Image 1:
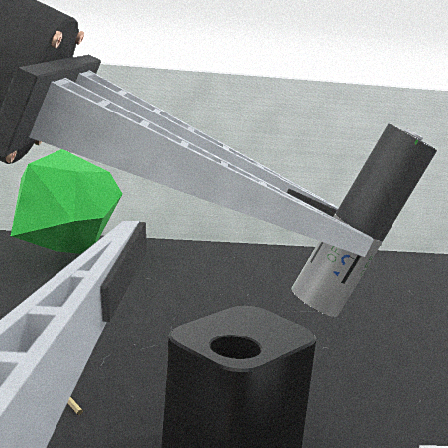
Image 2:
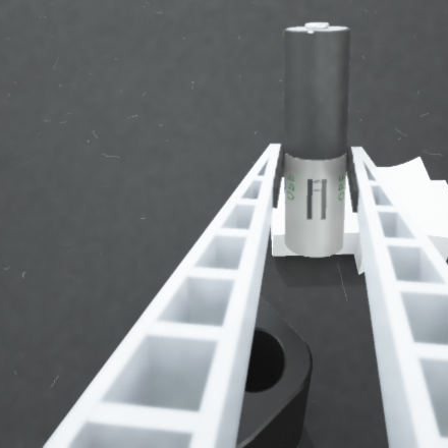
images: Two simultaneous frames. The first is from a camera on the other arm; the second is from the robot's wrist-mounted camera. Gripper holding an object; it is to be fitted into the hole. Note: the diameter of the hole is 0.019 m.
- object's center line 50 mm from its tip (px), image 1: [389, 176]

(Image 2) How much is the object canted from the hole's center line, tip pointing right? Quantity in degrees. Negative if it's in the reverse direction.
3.4

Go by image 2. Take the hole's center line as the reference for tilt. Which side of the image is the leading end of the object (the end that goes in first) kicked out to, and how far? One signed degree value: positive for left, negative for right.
-3.4°
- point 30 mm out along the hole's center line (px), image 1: [243, 271]
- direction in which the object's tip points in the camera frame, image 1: [-0.47, 0.86, 0.20]
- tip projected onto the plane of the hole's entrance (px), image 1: [305, 373]
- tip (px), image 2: [314, 242]
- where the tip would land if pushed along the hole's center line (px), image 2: [308, 291]
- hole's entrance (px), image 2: [254, 358]

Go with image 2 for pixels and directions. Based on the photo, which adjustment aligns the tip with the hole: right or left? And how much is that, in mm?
left, 16.2 mm
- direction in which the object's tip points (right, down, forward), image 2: [0.02, 0.96, 0.28]
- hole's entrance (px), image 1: [235, 346]

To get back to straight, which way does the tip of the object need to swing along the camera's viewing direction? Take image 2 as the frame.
Away from the camera

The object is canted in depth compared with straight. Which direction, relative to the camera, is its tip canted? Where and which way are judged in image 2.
Toward the camera
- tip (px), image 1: [314, 302]

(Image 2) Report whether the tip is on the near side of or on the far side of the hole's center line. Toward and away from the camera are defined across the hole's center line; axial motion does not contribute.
far side
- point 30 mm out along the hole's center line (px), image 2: [253, 307]
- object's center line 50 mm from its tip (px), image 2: [316, 83]
